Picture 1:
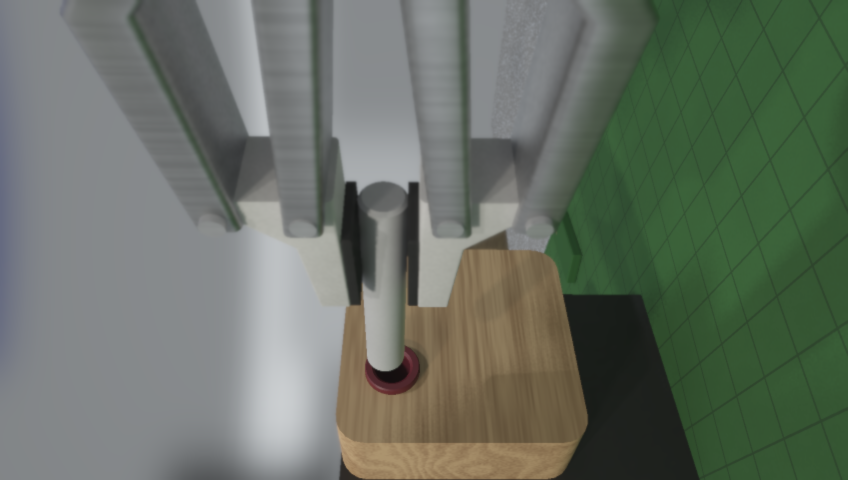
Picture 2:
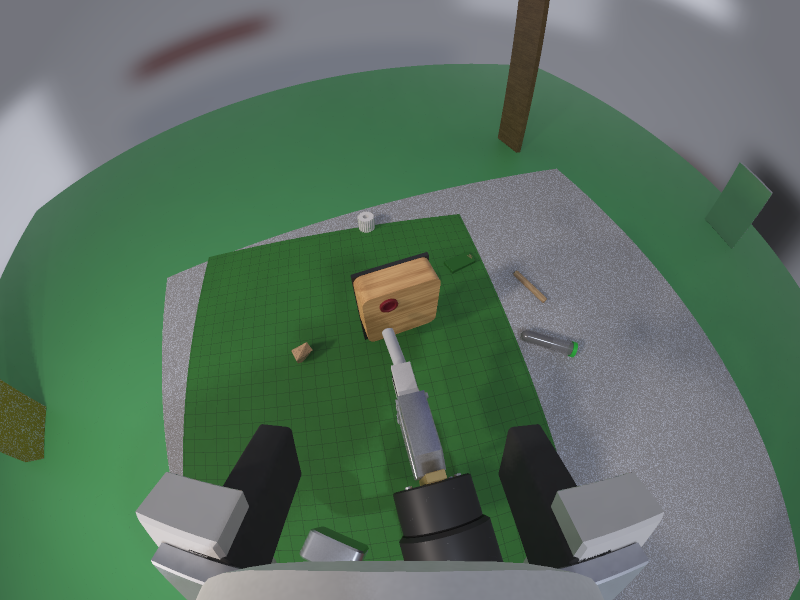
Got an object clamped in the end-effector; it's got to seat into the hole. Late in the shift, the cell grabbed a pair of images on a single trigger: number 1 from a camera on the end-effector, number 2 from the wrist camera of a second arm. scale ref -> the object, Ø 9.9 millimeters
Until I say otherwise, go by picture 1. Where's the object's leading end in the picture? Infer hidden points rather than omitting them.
(385, 355)

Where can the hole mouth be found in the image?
(392, 365)

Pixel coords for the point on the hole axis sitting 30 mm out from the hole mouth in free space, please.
(390, 308)

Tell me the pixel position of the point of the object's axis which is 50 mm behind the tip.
(383, 234)

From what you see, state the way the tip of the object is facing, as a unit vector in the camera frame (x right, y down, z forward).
[-0.04, 0.65, 0.76]

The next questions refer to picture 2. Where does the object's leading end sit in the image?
(387, 330)

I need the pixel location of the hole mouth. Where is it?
(389, 307)

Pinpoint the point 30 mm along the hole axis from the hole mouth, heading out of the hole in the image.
(402, 334)

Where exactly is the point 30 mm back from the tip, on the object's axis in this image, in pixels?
(399, 361)

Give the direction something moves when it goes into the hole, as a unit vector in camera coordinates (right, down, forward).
[-0.36, -0.76, 0.53]

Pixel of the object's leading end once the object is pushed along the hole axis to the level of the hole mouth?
(378, 309)

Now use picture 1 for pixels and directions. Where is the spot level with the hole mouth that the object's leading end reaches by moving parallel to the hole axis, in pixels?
(387, 395)

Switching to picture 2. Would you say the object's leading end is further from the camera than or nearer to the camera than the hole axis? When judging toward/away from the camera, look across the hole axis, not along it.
Nearer

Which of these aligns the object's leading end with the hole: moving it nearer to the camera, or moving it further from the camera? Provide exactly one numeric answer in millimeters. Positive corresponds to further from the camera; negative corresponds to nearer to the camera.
2.9

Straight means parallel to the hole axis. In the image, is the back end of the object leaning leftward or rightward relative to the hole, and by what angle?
Leftward, 2.1°

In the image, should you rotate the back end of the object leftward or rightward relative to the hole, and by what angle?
Rightward, 2.1°
